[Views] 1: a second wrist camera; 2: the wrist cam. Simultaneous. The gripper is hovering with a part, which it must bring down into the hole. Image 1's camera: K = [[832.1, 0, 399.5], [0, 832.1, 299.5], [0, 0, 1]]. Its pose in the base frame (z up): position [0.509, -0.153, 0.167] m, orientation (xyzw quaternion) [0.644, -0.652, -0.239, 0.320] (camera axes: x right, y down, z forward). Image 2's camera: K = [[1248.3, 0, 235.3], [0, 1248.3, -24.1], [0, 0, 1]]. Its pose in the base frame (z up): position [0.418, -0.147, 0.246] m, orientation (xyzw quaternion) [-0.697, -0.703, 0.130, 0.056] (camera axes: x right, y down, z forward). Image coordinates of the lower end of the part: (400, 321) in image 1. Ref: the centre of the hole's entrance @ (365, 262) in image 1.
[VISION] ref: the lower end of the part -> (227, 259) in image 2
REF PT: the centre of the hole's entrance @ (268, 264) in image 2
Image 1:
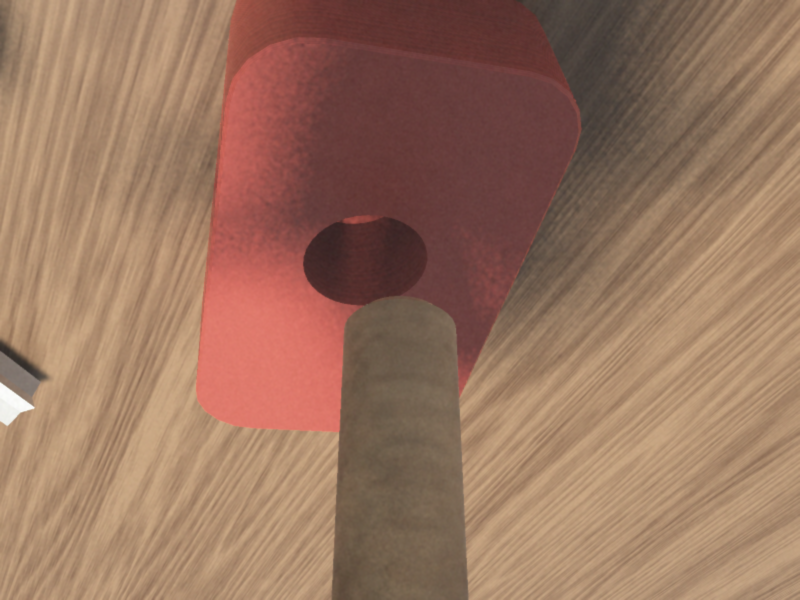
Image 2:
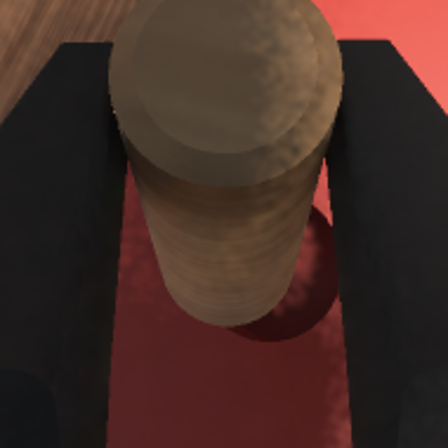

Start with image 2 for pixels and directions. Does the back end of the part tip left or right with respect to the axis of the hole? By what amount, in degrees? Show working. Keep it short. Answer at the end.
Tip at (227, 259)
50 mm back along its center line: (226, 162)
If it were straight, that would be at (168, 236)
The difference has a component of 56.4 px right
At about 10.62 px/mm, that's 56.4 / 10.62 = 5.3 mm
Its back end leans asin(5.3 / 50) = 6° that way, so its tip points left
Answer: 6° right
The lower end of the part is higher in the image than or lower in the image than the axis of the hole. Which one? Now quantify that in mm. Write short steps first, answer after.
Tip at (227, 259), hole at (268, 264)
Gap along the axis ≈ 13.5 mm
Pushed straight in, it lands at (238, 263)
Its miss has a component of 1.2 px up in the image
Scale that way ≈ 7.26 px/mm
Offset = 1.2 / 7.26 = 0.2 mm
Answer: 0.2 mm higher
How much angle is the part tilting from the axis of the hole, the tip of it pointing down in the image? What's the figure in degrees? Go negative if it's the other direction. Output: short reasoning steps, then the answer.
Tip at (227, 259)
50 mm back along its center line: (226, 162)
If it were straight, that would be at (168, 236)
The difference has a component of 74.5 px up in the image
At about 10.84 px/mm, that's 74.5 / 10.84 = 6.9 mm
Its back end leans asin(6.9 / 50) = 8° that way, so its tip points down in the image
Answer: 8
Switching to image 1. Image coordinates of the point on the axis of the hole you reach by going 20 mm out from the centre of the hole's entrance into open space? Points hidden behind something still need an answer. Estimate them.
(376, 353)
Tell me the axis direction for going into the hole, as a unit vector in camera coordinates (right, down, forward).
[-0.11, -0.72, 0.68]
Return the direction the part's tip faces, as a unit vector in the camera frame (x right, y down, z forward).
[0.00, -0.81, 0.58]
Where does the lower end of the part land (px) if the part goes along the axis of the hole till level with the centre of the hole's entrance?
(391, 261)
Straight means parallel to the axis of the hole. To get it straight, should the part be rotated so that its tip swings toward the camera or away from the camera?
Away from the camera
